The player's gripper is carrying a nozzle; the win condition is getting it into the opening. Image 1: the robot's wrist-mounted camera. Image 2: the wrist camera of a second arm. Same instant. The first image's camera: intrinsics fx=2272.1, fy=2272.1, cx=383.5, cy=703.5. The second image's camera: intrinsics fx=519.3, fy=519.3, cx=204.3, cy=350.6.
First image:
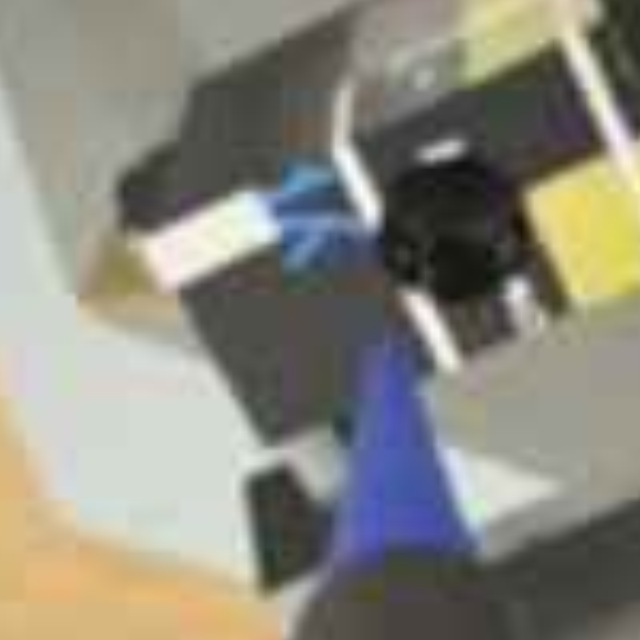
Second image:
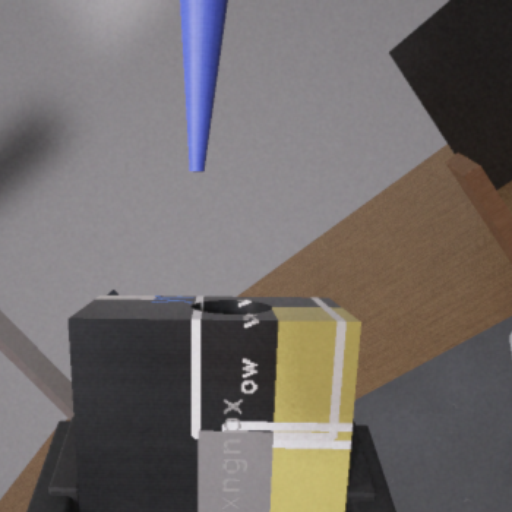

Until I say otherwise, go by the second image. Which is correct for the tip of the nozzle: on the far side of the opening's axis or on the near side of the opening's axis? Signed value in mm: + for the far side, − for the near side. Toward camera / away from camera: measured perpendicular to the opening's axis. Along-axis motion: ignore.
+0.6

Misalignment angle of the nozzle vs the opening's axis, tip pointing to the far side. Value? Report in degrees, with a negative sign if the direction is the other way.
+1

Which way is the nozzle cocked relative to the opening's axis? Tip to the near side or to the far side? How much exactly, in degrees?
far side, 1°

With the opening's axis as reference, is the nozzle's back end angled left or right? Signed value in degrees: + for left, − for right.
-2

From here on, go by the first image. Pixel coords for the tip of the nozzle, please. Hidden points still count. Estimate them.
[386, 349]

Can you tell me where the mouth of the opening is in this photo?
[454, 230]

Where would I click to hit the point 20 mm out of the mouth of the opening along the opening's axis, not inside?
[457, 314]

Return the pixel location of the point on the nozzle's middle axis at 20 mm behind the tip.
[394, 452]

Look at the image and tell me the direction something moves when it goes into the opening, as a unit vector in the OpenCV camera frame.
[0.01, -0.52, 0.86]

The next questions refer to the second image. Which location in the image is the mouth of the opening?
[231, 306]

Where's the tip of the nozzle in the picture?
[197, 171]

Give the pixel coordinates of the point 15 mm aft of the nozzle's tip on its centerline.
[201, 69]

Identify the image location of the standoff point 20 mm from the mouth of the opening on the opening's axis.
[234, 185]

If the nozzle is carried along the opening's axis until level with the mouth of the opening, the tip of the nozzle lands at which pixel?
[196, 305]

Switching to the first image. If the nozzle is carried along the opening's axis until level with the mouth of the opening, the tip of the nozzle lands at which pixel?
[389, 253]

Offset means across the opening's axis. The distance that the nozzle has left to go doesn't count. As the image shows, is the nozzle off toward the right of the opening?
No

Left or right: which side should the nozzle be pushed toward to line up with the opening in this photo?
right
